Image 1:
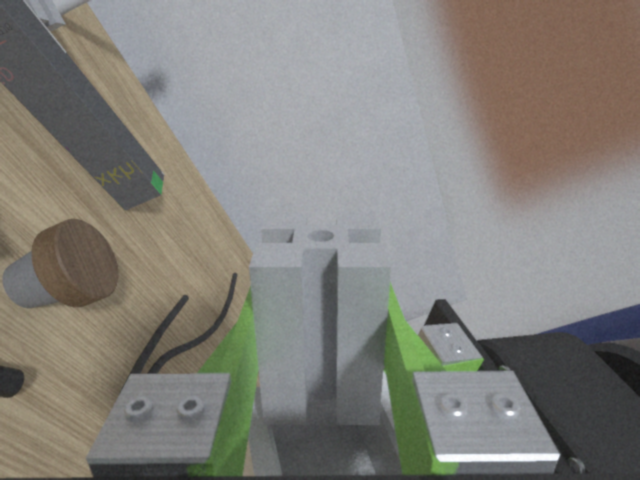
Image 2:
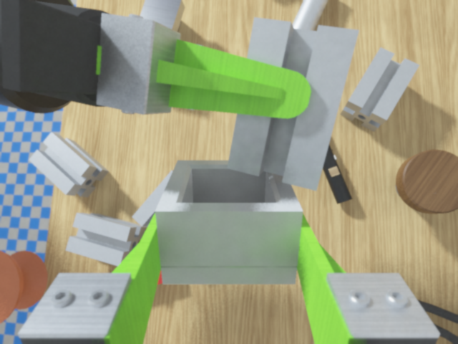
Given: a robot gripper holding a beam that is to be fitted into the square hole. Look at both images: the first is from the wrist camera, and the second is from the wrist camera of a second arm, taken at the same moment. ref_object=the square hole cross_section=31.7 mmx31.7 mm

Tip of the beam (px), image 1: (322,382)
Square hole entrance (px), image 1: (338,448)
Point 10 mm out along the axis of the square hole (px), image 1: (345,426)
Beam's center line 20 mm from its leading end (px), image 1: (321,326)
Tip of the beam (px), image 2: (277,170)
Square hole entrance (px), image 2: (228,181)
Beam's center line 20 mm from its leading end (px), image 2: (289,116)
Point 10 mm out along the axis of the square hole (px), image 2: (228,155)
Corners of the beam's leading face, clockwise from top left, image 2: (227,168), (248,154), (319,171), (316,191)
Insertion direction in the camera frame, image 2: [0.00, 0.92, 0.38]
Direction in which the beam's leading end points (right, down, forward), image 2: [-0.17, 0.95, 0.27]
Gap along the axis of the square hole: 4.5 mm
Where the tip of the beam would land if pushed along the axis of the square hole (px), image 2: (276,181)
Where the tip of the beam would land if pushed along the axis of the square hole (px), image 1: (319,391)
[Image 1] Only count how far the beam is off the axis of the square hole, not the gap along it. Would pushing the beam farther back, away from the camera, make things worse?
Yes
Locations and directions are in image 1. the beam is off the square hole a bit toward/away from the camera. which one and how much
away, 15.3 mm
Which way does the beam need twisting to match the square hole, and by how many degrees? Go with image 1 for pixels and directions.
Counterclockwise, 18°
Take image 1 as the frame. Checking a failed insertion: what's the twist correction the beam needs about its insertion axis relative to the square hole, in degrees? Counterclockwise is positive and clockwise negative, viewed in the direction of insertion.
18°
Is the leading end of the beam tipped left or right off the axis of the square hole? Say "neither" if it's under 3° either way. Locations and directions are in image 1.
Right
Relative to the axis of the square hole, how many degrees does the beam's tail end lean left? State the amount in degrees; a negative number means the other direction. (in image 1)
11
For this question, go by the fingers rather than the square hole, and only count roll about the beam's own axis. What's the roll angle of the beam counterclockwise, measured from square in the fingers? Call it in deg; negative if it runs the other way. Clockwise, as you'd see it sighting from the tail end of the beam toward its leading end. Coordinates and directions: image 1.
-1
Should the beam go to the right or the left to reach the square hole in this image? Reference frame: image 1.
The right
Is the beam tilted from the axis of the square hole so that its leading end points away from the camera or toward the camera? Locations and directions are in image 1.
Toward
